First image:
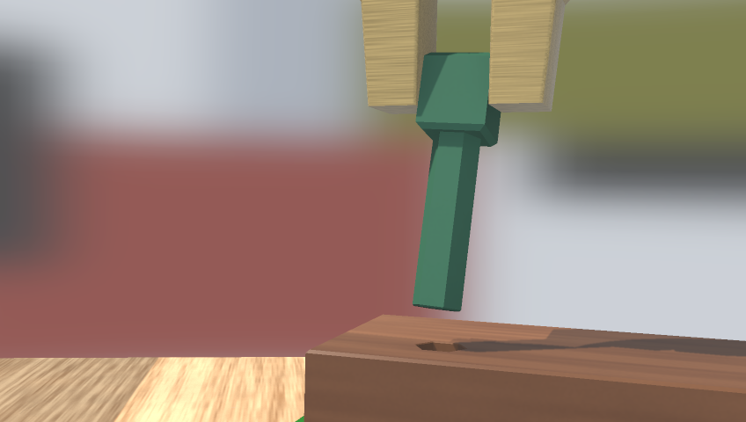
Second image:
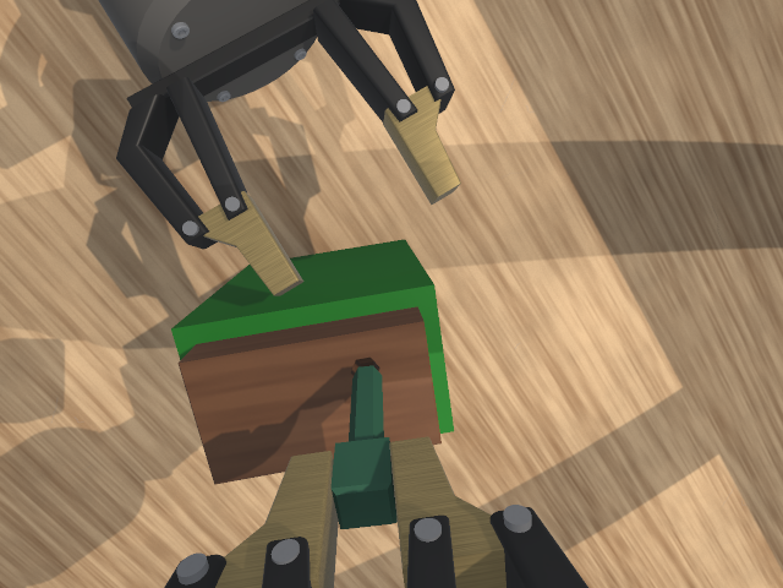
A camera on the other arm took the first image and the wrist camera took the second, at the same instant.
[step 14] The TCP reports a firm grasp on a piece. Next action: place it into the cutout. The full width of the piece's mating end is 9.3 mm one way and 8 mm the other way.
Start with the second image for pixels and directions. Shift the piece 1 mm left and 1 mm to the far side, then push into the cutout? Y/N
No. Swing the piece's tail end 11° to the near side, pivoting on its tip. Twist it 2° counterclockwise, as seen from its tail end. Then make that move, and push it straight in.
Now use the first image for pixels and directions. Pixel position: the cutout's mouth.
(440, 346)
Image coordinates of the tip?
(436, 308)
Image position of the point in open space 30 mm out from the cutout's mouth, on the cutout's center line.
(444, 184)
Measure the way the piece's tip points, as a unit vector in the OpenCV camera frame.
[-0.13, 0.98, -0.14]
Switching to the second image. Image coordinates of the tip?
(367, 376)
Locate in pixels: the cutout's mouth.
(365, 370)
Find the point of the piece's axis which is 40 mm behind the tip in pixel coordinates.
(365, 481)
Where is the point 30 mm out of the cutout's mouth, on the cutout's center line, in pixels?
(366, 418)
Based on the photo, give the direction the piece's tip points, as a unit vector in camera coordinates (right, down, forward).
[-0.05, -0.43, 0.90]
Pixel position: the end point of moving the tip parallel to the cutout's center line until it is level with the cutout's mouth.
(367, 366)
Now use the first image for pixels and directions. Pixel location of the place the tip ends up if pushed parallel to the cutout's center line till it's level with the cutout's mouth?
(435, 347)
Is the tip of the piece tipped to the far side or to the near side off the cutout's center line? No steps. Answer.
near side
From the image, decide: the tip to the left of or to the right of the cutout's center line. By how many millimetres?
left, 1 mm
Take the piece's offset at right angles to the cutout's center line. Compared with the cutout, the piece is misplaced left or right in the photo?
Left
